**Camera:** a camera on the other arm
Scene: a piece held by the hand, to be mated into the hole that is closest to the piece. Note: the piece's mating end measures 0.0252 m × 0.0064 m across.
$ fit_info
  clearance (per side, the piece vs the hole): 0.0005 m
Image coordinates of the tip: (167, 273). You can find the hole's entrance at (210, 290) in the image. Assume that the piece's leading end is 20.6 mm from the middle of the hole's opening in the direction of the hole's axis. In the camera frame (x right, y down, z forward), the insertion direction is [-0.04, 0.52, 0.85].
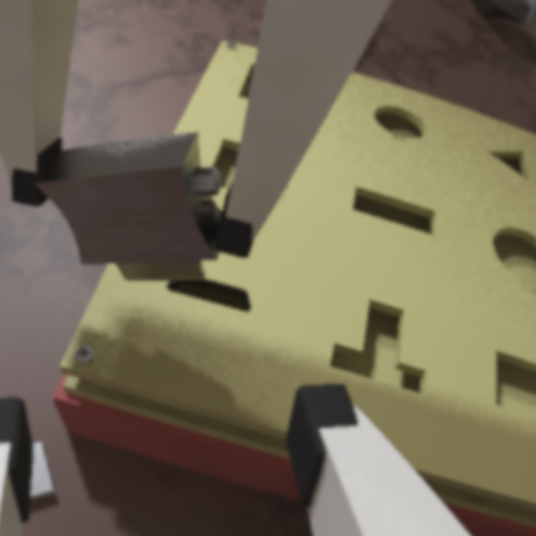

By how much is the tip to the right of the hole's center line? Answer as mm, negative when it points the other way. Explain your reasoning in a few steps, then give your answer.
Tip at (167, 273), hole at (210, 290)
Gap along the axis ≈ 20.6 mm
Pushed straight in, it lands at (163, 317)
Its miss has a component of 43.4 px left
Scale that way ≈ 3.22 px/mm
Offset = 43.4 / 3.22 = 13.5 mm
Answer: -13.5
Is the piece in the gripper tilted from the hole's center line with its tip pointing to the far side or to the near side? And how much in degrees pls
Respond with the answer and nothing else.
5° to the near side
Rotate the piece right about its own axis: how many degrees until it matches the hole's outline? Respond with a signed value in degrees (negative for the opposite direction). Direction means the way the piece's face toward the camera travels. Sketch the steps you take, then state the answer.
Across its tip, its midline runs from (131, 274) to (205, 272)
Matched to the hole, that would run from (131, 274) to (205, 272)
So it's rolled about 0°
Answer: 0
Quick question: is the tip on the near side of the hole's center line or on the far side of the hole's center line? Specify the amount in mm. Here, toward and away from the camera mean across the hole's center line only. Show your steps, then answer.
Tip at (167, 273), hole at (210, 290)
Gap along the axis ≈ 20.6 mm
Pushed straight in, it lands at (163, 317)
Its miss has a component of 32.1 px to the near side
Scale that way ≈ 2.53 px/mm
Offset = 32.1 / 2.53 = 12.7 mm
Answer: 12.7 mm to the near side
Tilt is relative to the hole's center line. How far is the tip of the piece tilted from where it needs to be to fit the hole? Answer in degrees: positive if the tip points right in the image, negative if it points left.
+22°
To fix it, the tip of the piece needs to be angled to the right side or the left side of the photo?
It needs to be angled to the left side.
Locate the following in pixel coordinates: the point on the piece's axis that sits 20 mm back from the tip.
(142, 219)
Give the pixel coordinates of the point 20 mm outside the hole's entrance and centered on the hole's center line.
(218, 248)
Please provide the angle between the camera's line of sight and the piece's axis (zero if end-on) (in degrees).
51
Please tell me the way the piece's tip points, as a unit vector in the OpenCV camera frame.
[0.33, 0.60, 0.73]
